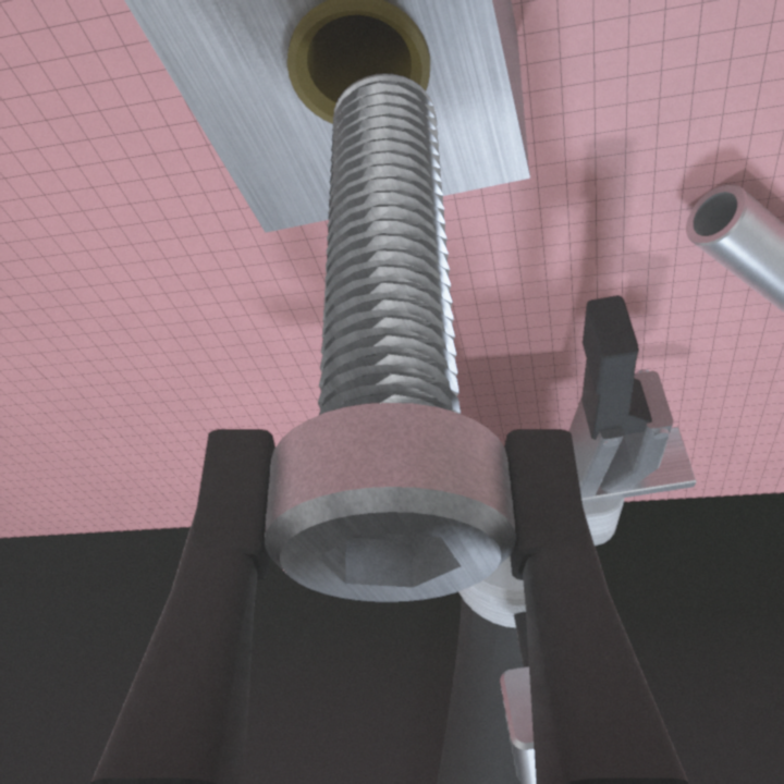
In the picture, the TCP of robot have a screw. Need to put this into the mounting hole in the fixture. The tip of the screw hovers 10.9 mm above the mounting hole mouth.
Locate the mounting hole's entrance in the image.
(358, 70)
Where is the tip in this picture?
(384, 118)
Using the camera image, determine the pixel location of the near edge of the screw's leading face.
(389, 75)
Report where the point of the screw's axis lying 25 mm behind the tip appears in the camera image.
(386, 209)
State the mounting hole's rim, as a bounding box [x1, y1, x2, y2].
[305, 21, 411, 115]
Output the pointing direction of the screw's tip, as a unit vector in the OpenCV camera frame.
[-0.01, -0.81, 0.59]
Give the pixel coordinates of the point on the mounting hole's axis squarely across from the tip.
(354, 106)
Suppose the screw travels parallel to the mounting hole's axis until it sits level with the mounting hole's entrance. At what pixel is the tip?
(387, 83)
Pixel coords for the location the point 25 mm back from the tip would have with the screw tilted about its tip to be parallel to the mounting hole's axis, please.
(378, 211)
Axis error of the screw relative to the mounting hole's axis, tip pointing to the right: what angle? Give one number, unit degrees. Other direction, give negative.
-2.9
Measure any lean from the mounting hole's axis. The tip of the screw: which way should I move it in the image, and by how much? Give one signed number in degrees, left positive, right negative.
-2.9°
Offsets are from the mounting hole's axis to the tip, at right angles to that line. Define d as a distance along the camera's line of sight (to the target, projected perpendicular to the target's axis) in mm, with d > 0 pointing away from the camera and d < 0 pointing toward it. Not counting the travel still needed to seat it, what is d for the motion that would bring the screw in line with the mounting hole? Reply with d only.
-2
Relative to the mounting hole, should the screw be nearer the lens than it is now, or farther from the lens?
Nearer
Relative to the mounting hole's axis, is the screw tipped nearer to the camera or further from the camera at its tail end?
nearer
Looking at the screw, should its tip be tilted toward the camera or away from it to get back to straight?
toward
